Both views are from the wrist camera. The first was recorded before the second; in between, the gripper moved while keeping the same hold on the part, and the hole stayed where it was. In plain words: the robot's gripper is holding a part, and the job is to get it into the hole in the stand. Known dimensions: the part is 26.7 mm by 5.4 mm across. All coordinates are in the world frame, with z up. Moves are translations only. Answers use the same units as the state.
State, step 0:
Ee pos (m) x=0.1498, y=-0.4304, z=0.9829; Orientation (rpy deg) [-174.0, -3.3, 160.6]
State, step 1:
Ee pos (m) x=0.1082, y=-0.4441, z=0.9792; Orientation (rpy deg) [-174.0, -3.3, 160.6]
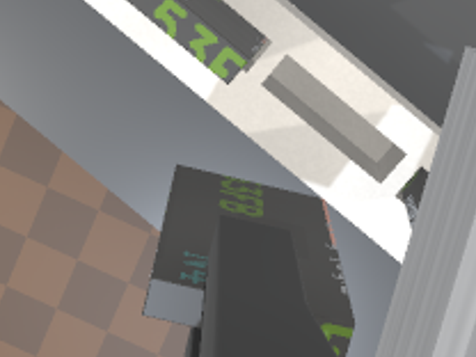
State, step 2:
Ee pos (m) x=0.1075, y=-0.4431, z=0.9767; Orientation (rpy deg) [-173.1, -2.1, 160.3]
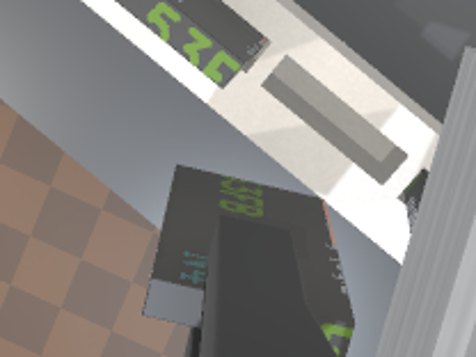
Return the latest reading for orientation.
[-173.1, -2.1, 160.3]
